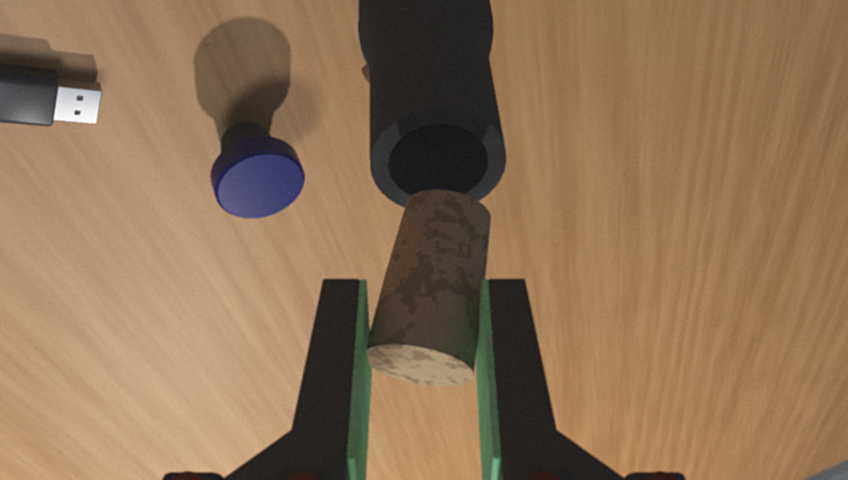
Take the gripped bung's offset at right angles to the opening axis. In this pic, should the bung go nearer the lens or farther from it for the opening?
Nearer
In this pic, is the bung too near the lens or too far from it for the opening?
Too far
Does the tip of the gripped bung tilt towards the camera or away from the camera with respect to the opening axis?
Towards
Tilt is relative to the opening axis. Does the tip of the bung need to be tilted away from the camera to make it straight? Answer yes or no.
yes
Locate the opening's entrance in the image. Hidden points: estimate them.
(438, 163)
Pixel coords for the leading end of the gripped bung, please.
(448, 212)
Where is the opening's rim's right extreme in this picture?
(488, 159)
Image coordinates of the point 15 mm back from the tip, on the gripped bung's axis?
(433, 286)
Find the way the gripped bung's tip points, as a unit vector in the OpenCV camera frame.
[0.18, -0.87, 0.46]
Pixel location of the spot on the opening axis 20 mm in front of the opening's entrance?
(445, 241)
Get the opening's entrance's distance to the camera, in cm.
15.7 cm
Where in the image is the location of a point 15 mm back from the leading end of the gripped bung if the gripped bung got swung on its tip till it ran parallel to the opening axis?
(454, 273)
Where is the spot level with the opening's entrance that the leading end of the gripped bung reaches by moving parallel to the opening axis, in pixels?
(445, 186)
